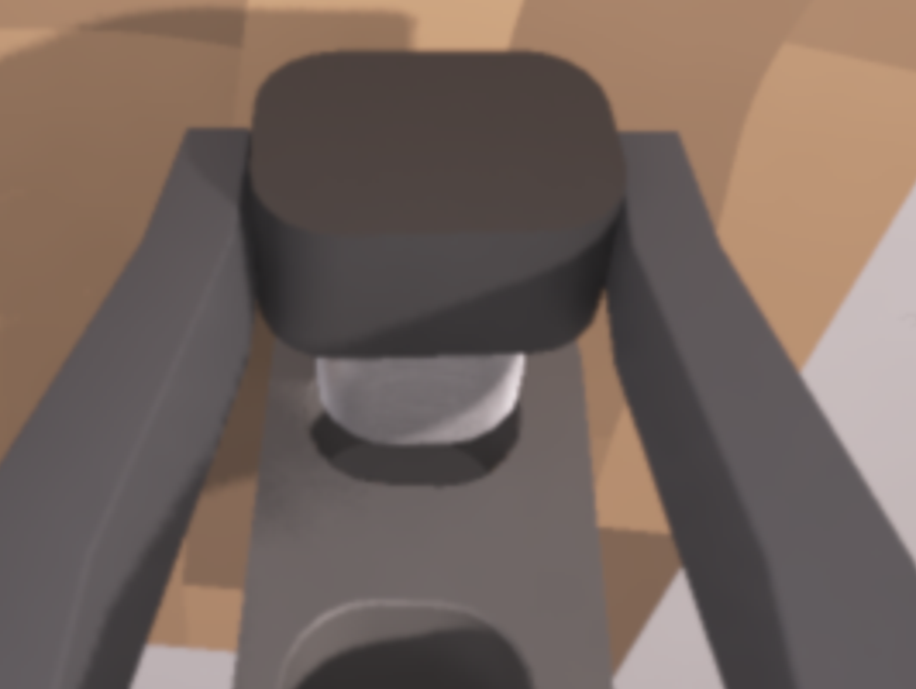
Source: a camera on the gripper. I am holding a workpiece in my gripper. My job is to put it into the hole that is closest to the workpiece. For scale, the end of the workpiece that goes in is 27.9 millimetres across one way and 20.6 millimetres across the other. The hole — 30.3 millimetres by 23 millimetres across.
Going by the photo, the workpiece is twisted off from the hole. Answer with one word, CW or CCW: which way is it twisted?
CCW
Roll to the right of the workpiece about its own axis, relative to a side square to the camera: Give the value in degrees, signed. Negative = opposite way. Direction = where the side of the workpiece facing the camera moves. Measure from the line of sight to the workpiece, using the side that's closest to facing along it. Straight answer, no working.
+8
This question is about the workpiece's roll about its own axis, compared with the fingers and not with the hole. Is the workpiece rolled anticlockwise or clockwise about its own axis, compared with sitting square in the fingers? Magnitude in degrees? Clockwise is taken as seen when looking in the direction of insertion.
5° anticlockwise
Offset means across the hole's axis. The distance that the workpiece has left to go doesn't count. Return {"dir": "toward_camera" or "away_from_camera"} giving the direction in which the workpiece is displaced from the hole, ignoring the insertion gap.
{"dir": "toward_camera"}
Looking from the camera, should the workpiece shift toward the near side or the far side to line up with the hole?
Far side
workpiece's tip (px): [417, 381]
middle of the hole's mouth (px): [413, 410]
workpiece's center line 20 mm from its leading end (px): [425, 288]
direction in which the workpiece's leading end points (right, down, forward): [-0.06, 0.75, 0.66]
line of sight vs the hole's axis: 34°
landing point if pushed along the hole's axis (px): [414, 416]
